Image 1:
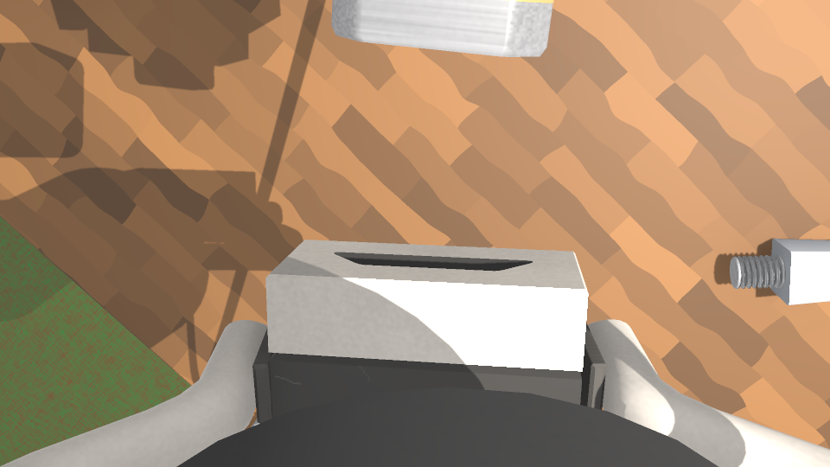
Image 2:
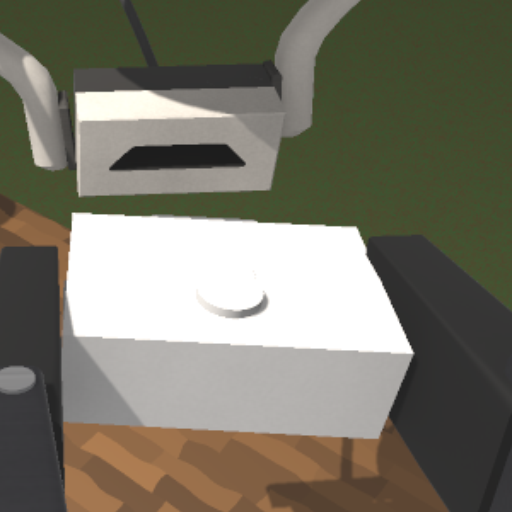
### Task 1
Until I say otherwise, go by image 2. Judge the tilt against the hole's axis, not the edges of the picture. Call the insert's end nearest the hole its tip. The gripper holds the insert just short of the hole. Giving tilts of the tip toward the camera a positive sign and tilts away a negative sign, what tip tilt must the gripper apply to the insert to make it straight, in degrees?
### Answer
+7°

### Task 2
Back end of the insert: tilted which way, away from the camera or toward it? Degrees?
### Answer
Toward the camera, 7°

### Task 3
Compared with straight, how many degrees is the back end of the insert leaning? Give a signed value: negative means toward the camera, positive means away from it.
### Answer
-7°

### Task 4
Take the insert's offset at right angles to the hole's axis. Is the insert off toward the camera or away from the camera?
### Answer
toward the camera

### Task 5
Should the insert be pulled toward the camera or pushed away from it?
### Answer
pushed

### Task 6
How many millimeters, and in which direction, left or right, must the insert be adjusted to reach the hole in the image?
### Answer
0.9 mm, left

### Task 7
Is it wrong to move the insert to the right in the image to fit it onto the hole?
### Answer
Yes

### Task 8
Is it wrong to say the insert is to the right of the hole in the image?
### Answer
No

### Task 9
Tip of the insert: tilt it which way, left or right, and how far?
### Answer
3° to the left

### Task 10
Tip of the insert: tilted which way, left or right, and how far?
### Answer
3° to the right

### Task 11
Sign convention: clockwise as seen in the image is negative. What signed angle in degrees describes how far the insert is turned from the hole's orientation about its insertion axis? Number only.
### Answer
-2
